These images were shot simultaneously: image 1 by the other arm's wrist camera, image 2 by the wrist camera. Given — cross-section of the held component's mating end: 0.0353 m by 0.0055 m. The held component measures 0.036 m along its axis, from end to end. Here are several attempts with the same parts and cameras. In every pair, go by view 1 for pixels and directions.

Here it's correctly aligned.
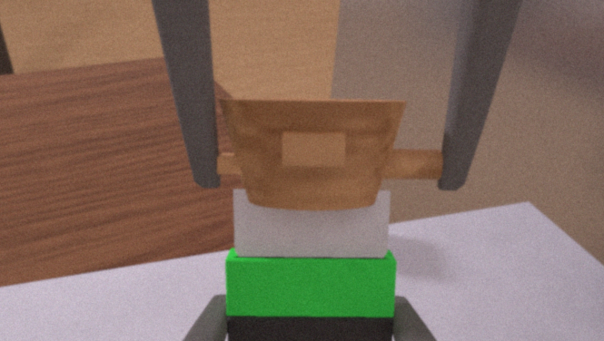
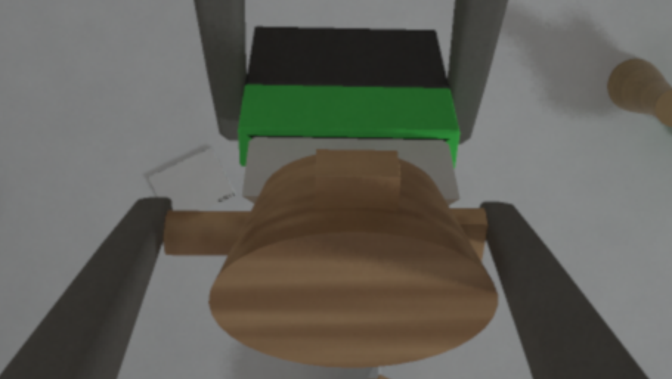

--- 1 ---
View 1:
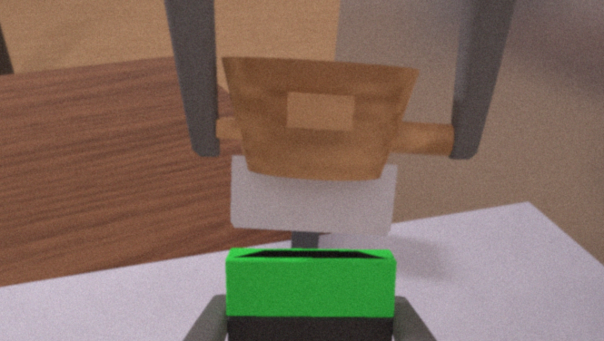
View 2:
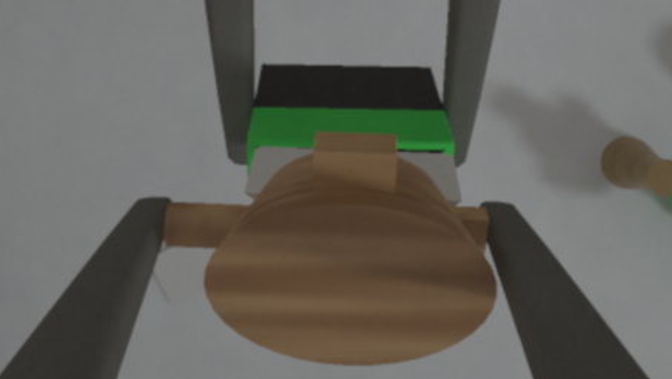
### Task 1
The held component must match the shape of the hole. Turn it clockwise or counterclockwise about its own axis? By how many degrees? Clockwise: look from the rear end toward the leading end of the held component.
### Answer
0 degrees
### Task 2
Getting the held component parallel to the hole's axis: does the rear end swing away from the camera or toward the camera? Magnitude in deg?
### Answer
0 degrees
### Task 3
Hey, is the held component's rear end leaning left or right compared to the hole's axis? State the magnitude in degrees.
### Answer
right, 3 degrees
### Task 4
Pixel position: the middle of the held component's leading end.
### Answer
[310, 228]
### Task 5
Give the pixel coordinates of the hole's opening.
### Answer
[310, 254]
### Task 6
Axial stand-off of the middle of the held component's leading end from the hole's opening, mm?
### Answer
7 mm

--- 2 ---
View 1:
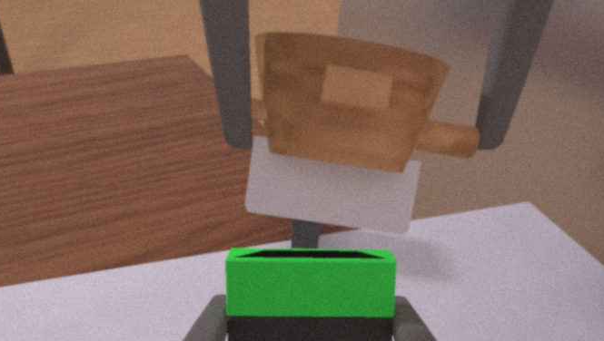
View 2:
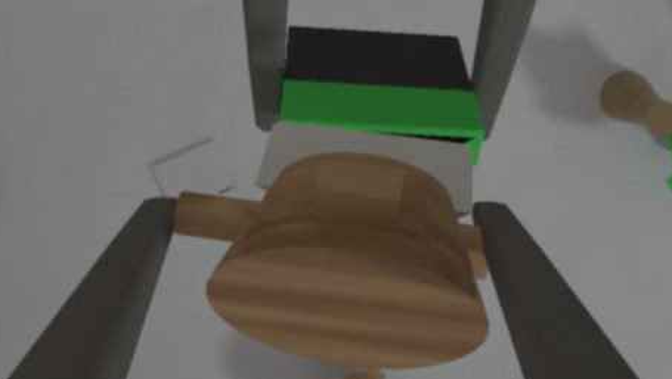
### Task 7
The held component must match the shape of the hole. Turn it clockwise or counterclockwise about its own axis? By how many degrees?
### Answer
clockwise, 1 degree
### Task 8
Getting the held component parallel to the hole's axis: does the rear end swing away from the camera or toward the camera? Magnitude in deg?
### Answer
toward, 7 degrees
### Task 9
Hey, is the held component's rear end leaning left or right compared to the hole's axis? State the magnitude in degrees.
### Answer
right, 8 degrees
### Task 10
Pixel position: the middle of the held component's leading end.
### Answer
[325, 221]
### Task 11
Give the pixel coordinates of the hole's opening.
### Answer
[310, 254]
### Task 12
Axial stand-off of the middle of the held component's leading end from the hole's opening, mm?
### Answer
10 mm

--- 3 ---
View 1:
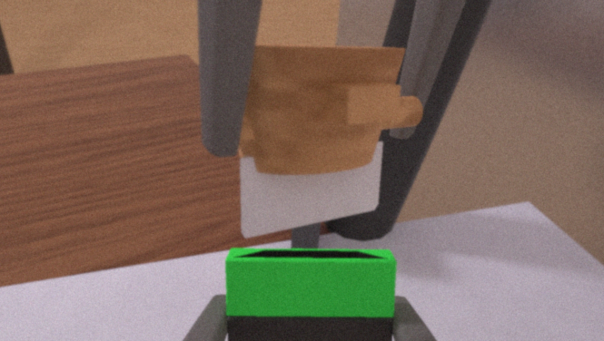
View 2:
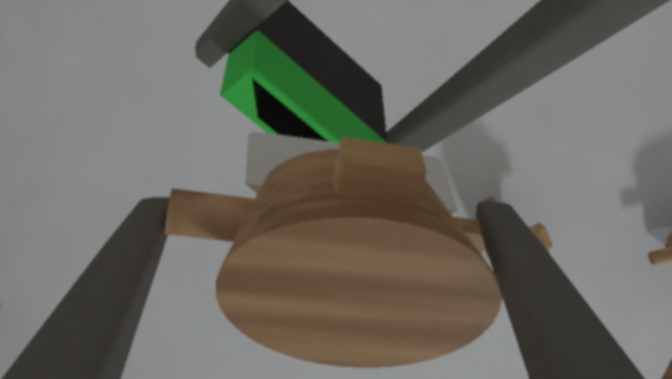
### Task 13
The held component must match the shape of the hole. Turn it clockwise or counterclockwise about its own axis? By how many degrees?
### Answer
clockwise, 35 degrees
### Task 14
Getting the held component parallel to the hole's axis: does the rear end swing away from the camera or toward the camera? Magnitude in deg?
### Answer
away, 5 degrees
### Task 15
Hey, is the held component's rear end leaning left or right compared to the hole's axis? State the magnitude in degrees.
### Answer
right, 1 degree
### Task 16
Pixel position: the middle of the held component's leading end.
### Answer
[308, 219]
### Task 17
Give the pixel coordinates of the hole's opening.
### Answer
[310, 254]
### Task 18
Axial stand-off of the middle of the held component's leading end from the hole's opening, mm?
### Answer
11 mm

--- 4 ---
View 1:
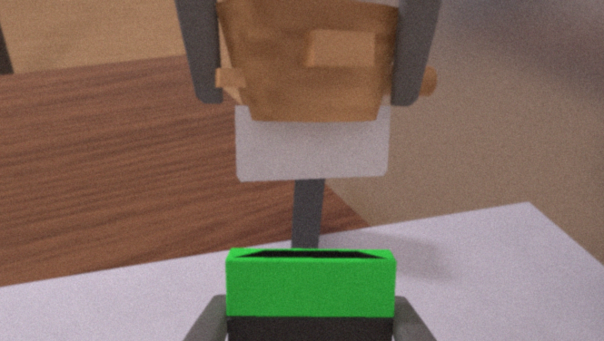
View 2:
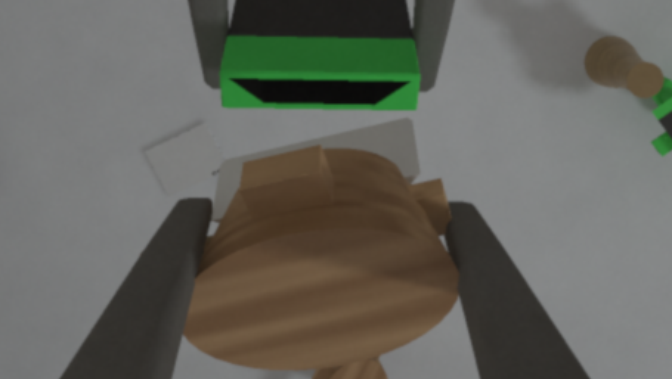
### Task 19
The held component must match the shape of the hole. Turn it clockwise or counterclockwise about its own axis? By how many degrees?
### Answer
clockwise, 17 degrees
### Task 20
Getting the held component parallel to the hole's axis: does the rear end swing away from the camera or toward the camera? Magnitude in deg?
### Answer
0 degrees
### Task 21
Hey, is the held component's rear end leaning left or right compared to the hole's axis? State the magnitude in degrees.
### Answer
0 degrees
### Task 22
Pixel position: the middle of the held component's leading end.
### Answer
[311, 176]
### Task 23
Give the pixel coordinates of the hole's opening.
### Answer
[310, 254]
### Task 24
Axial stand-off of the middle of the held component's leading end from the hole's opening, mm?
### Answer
19 mm
